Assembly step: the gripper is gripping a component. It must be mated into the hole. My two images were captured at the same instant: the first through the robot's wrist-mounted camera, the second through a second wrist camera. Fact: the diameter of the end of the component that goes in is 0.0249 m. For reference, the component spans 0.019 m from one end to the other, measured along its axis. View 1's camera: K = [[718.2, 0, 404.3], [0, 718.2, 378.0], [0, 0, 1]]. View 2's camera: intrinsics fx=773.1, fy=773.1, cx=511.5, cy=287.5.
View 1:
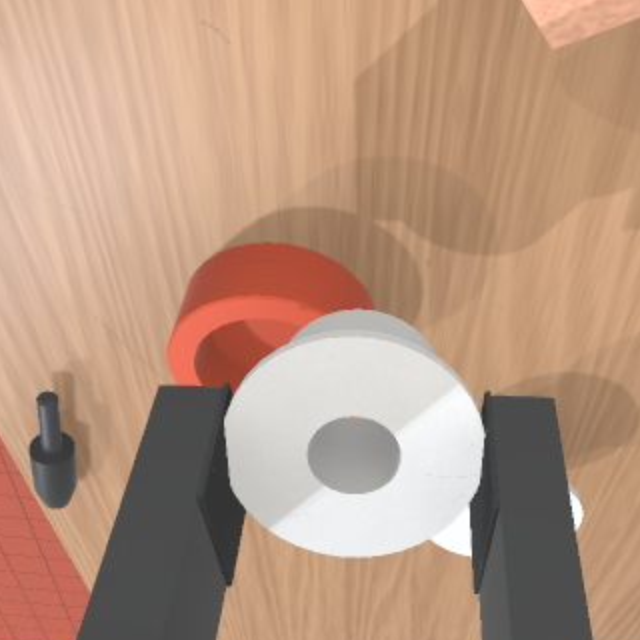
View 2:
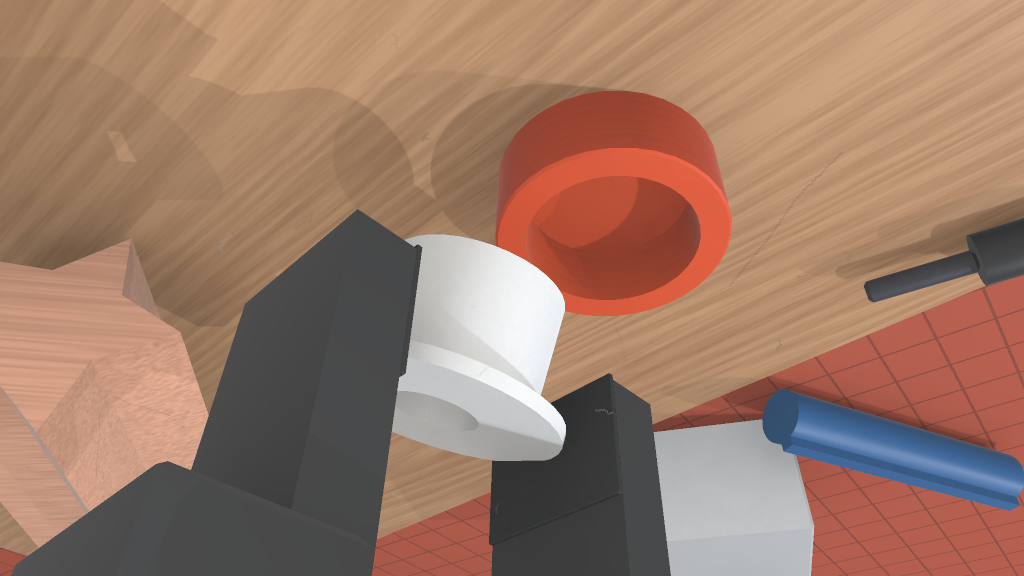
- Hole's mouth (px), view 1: (271, 373)
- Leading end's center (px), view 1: (360, 386)
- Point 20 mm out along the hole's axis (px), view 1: (253, 469)
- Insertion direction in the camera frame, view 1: [0.02, -0.75, 0.67]
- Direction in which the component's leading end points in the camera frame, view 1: [-0.01, -0.47, 0.88]
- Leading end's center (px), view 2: (477, 286)
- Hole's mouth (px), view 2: (612, 243)
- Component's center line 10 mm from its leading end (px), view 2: (454, 351)
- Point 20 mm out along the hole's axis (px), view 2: (622, 348)
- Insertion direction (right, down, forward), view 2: [0.02, -0.75, 0.67]
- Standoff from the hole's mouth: 12 mm
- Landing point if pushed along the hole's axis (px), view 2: (481, 225)
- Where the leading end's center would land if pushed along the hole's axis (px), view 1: (364, 328)
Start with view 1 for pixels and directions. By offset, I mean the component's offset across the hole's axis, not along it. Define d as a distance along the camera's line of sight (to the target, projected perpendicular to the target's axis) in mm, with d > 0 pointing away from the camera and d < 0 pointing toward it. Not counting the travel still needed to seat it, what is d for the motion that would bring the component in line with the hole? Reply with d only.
14
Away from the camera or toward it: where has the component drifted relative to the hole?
Toward it
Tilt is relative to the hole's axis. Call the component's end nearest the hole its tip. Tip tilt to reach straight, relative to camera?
20° toward the camera.
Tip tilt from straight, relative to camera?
20° away from the camera.
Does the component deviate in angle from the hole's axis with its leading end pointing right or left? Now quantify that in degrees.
Right, 2°
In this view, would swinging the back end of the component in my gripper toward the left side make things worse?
Yes
